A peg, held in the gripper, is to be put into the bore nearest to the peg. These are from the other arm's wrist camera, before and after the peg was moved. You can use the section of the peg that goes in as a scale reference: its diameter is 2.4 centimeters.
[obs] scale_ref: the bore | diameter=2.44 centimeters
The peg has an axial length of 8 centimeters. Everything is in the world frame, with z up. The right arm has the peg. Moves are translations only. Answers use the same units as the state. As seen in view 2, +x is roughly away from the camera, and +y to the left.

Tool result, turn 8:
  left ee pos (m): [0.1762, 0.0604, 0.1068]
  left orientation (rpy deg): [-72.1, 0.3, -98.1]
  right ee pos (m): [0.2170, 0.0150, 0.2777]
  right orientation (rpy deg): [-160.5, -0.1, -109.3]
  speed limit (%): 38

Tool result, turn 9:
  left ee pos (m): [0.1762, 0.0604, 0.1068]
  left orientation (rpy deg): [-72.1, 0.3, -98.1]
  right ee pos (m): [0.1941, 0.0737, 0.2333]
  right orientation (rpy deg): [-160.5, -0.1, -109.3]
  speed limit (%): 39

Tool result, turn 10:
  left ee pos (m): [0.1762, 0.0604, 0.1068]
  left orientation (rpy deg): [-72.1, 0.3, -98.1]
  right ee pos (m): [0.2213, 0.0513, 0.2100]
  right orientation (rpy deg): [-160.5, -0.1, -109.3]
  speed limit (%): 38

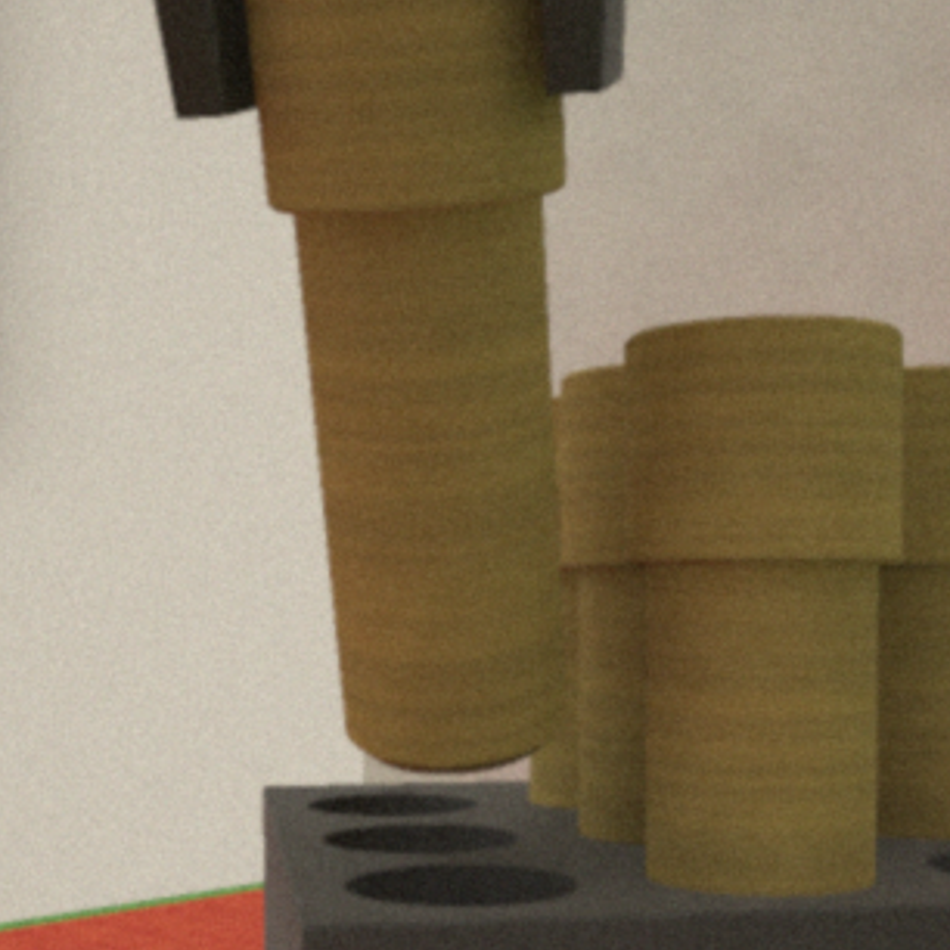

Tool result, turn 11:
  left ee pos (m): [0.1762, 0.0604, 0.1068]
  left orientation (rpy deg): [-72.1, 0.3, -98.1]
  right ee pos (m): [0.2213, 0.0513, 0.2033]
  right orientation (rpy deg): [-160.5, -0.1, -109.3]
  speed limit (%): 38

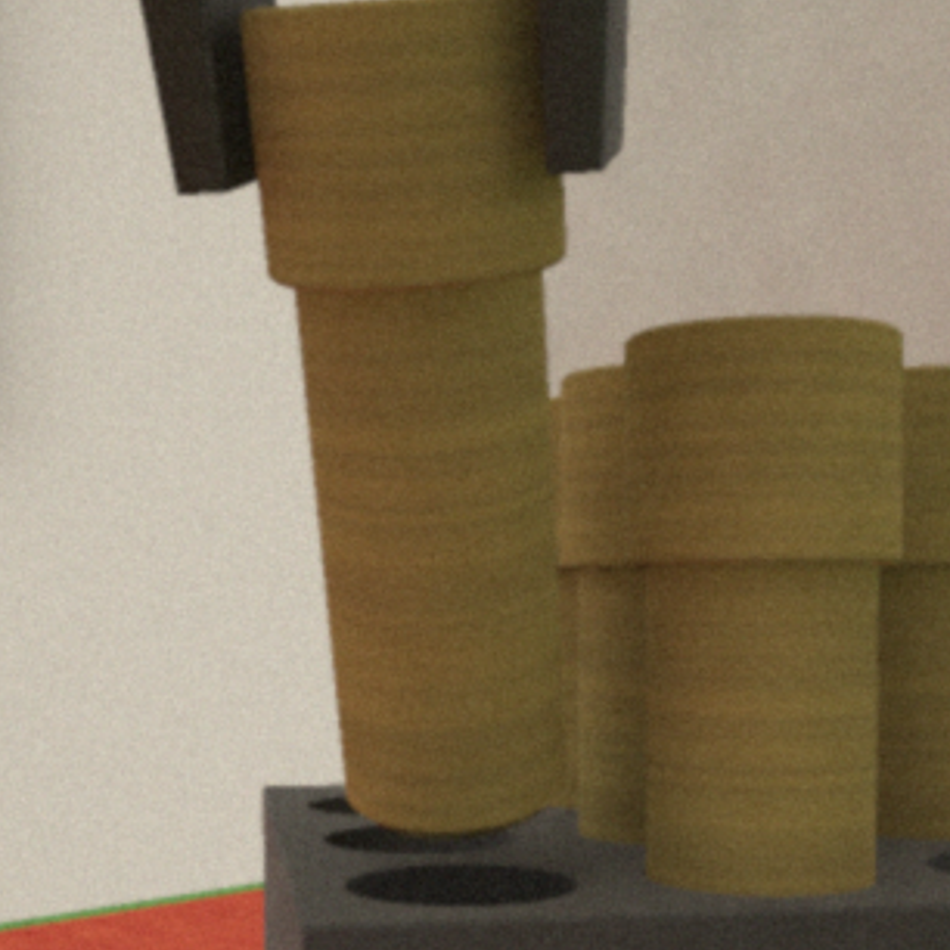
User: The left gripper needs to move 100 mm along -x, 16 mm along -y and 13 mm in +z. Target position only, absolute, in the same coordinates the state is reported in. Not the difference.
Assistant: [0.0762, 0.0444, 0.1198]
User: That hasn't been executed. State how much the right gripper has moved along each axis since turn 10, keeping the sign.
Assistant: [0.0000, 0.0000, -0.0067]
